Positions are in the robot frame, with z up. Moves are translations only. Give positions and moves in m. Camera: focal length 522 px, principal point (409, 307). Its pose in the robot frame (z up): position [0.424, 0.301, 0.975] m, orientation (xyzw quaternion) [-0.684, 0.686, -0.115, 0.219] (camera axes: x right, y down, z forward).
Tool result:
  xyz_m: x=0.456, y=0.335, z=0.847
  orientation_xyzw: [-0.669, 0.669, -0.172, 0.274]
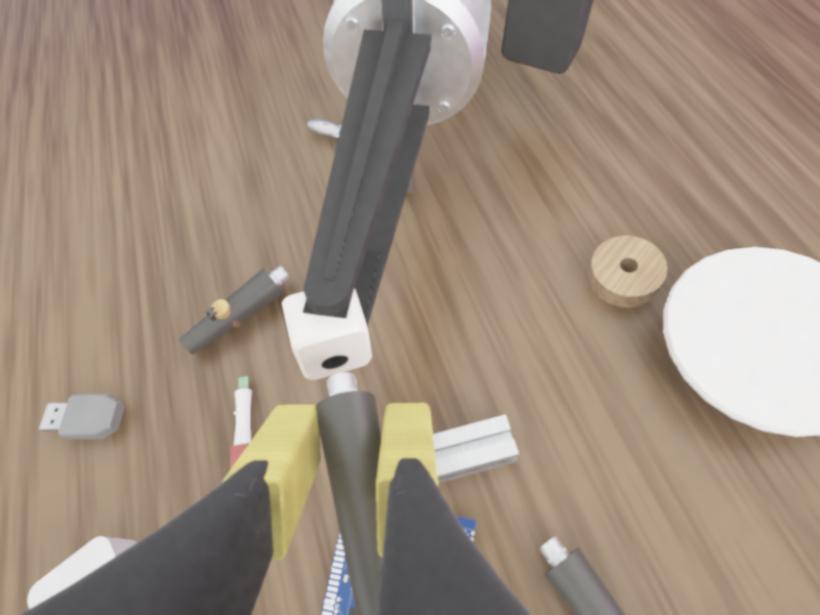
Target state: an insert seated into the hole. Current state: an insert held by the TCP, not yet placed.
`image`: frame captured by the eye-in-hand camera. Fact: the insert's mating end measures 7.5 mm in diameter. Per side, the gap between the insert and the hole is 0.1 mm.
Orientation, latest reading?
[-0.669, 0.669, -0.172, 0.274]
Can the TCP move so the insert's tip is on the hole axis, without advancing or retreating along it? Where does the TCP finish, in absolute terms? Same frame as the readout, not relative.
x=0.455, y=0.337, z=0.837
